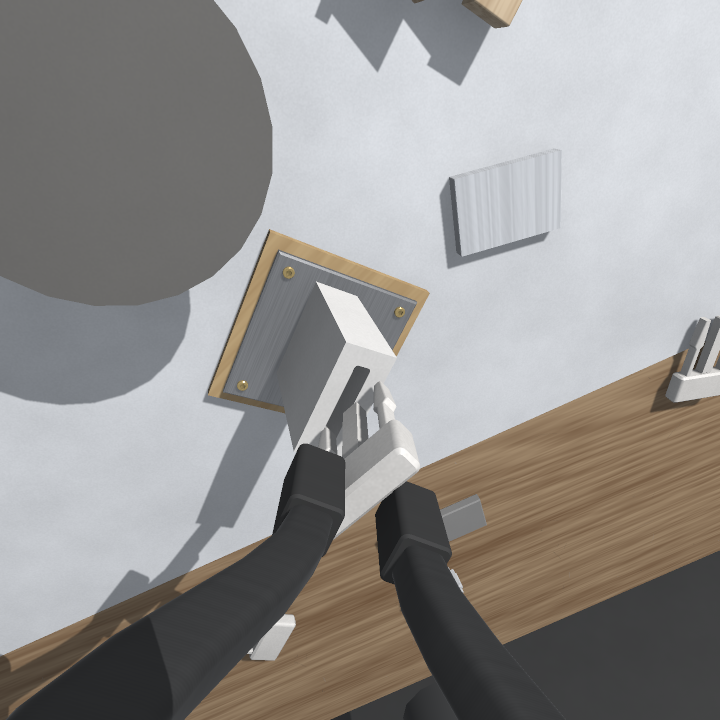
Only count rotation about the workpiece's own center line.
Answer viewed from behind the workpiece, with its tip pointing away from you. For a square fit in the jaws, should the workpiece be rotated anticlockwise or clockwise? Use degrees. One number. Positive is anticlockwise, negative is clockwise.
23
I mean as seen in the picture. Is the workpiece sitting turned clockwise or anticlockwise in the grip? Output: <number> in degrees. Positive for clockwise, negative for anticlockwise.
23
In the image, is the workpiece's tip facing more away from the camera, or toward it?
Away
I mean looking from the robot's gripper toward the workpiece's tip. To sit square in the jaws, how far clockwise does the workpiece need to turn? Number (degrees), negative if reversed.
-23
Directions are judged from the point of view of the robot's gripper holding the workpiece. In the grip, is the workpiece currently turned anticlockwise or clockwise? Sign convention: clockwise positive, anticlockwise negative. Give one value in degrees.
23
